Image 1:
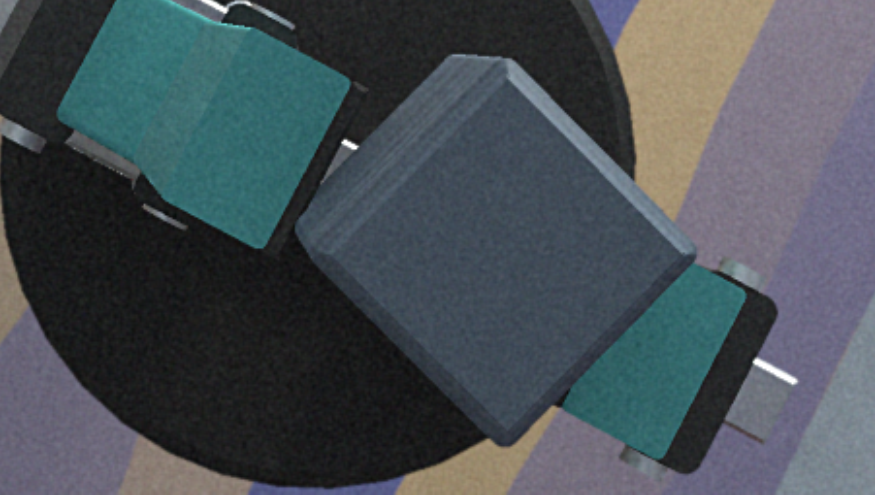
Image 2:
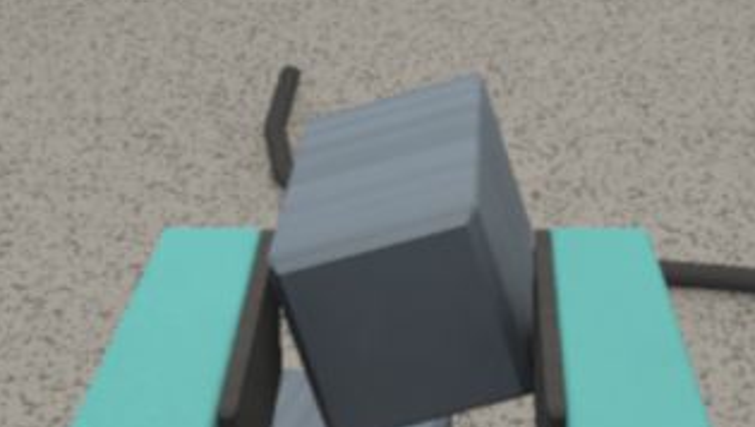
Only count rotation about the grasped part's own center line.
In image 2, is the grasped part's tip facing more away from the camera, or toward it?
away

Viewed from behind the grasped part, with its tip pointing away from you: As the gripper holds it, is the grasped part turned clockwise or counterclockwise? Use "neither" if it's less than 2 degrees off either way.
counterclockwise

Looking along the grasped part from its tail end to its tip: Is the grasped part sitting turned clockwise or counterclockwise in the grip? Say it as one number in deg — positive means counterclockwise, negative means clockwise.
17
